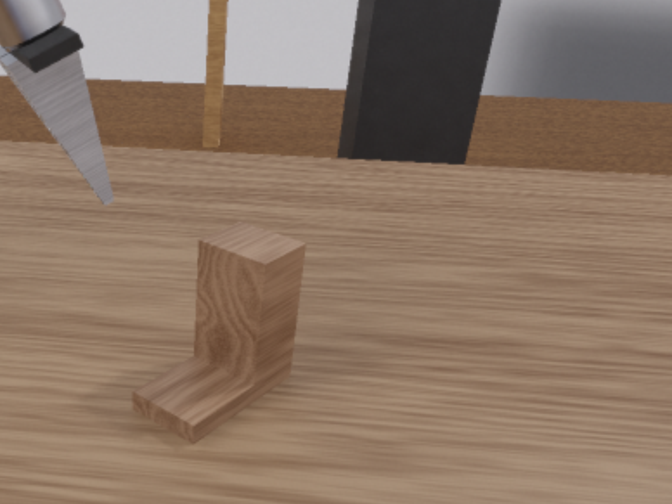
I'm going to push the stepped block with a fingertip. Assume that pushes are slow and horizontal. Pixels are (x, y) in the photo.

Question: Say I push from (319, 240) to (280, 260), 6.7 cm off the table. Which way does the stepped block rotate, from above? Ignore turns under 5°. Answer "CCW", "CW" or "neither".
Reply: CW
